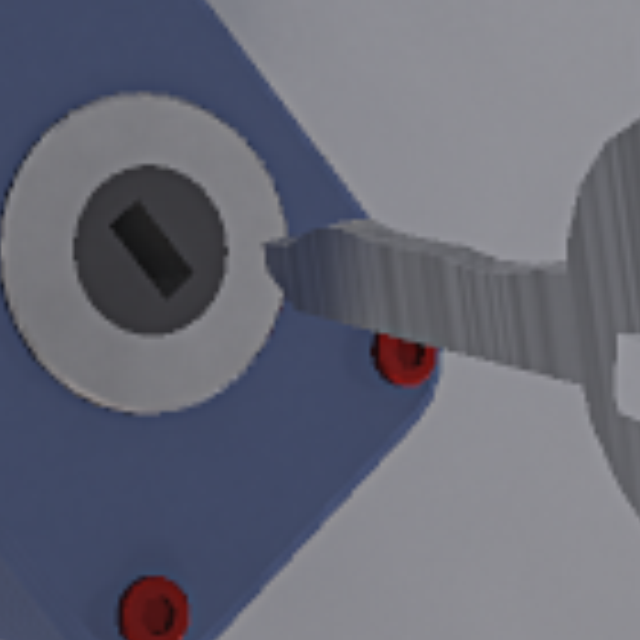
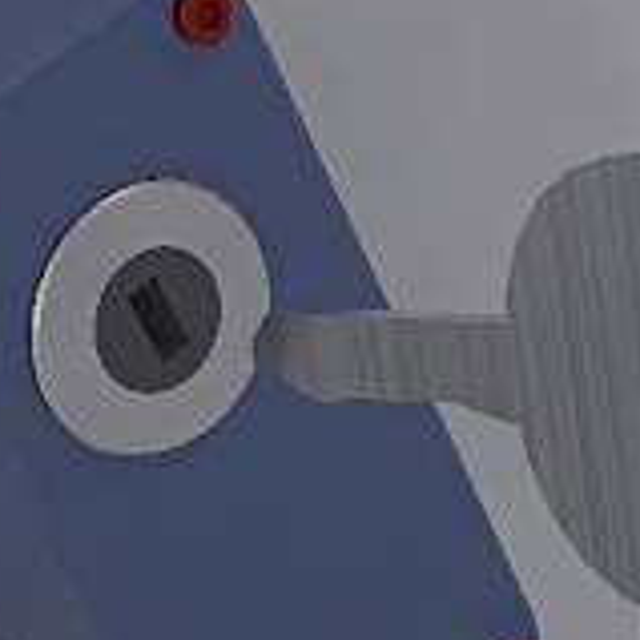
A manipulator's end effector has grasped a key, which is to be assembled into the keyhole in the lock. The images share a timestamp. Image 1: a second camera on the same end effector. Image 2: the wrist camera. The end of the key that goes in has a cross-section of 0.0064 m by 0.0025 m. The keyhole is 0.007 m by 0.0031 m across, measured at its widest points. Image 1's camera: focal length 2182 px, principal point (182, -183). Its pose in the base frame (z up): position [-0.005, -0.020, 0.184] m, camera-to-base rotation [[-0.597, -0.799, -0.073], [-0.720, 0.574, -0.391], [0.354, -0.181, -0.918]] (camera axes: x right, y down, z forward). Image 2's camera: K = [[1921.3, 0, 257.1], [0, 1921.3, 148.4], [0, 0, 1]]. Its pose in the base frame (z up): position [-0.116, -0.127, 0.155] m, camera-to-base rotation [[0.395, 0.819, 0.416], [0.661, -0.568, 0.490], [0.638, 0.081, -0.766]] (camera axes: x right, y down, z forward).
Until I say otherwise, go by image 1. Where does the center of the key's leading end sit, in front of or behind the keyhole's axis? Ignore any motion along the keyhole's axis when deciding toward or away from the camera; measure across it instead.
behind

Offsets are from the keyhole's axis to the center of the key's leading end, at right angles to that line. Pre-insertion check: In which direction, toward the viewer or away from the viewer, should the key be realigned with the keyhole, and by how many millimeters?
Toward the viewer, 1.6 mm

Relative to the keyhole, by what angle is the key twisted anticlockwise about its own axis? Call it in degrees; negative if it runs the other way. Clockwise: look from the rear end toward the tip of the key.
-27

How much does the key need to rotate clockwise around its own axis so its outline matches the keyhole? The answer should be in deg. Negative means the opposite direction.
-27

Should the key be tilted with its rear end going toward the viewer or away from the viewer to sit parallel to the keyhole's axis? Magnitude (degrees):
toward, 5 degrees

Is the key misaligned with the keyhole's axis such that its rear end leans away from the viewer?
yes

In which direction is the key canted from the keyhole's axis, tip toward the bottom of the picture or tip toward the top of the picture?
up

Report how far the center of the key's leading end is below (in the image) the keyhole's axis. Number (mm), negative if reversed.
1.3

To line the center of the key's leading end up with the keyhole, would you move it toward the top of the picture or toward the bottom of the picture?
up

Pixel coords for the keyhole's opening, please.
(151, 249)

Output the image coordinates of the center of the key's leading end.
(280, 252)

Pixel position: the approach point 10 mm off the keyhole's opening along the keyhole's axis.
(209, 241)

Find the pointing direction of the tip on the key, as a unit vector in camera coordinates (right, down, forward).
[-0.51, 0.05, 0.86]

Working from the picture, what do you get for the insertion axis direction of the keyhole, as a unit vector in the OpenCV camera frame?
[-0.41, 0.23, 0.88]

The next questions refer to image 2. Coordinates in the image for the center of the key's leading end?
(266, 351)

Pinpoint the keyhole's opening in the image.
(158, 320)

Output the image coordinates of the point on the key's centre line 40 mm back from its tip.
(626, 379)

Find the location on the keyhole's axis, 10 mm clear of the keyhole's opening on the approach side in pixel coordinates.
(227, 345)

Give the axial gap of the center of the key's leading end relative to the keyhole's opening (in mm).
17.4 mm

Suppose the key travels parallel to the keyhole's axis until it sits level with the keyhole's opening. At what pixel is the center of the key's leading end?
(142, 305)

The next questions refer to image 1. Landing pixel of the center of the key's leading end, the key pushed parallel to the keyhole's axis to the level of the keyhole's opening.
(173, 265)

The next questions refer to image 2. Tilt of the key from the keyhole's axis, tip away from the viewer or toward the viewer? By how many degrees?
away, 8 degrees
